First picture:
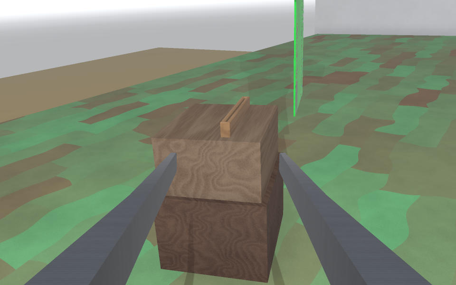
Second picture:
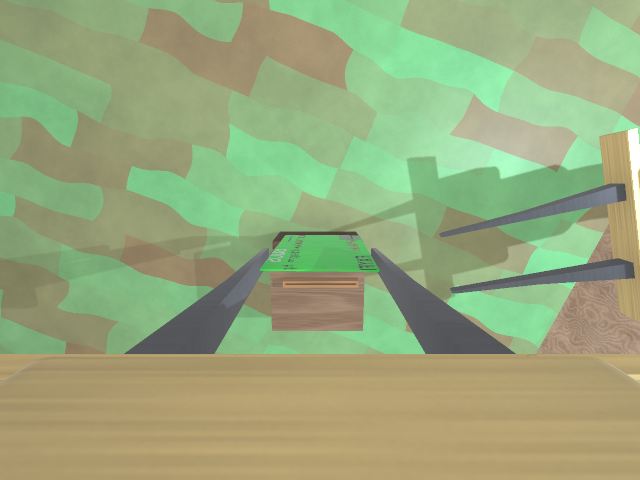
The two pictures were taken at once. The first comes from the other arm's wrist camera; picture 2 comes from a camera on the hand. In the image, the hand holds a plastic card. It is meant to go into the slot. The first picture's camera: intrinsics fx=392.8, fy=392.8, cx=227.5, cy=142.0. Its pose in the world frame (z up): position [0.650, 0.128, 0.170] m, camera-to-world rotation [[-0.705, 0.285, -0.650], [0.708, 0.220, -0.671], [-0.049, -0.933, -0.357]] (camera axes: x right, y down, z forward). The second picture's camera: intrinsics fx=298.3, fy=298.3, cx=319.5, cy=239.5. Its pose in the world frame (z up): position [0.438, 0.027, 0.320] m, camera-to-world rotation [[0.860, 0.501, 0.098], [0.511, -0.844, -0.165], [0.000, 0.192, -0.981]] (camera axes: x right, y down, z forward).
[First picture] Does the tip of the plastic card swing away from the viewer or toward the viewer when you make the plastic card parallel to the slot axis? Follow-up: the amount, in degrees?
1° away
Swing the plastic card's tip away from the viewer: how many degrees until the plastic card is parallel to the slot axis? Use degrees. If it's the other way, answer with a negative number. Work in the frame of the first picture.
1
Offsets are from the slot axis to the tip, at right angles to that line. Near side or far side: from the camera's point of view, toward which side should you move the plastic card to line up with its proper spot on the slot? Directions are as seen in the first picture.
Far side
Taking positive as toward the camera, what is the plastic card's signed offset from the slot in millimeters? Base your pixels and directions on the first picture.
+7 mm
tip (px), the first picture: [298, 104]
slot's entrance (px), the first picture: [236, 107]
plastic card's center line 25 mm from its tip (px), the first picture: [298, 62]
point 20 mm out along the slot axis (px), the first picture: [235, 76]
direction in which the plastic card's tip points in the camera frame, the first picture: [0.05, 0.94, 0.33]
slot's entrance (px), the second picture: [320, 284]
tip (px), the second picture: [322, 235]
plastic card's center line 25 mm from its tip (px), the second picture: [321, 242]
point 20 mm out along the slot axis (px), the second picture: [320, 294]
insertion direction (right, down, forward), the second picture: [0.00, -0.19, 0.98]
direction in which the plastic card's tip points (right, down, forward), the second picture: [0.02, -0.20, 0.98]
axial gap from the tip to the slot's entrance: 4 mm
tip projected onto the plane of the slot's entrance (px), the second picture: [322, 234]
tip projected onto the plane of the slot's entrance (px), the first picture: [298, 109]
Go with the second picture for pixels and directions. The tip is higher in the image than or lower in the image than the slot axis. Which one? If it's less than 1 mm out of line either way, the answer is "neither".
higher
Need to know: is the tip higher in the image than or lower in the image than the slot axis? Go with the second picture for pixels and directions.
higher
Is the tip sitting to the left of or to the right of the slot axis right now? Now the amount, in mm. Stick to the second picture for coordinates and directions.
1 mm right
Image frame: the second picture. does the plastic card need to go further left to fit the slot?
yes
